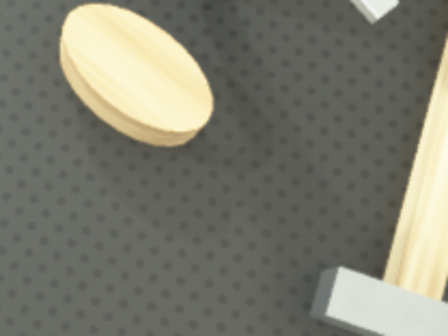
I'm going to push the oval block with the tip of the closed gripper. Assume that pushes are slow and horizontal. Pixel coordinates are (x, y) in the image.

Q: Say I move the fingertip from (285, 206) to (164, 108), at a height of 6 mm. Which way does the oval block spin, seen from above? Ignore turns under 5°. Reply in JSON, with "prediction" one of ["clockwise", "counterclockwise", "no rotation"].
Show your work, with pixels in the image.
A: In the image, it goes mostly left.
The center of mass is at (132, 76). Projected to the push's height, it's at (130, 81).
The push's line passes through the center of mass.
Pushing left, through the center of mass, slides it with almost no turn.
Answer: {"prediction": "no rotation"}
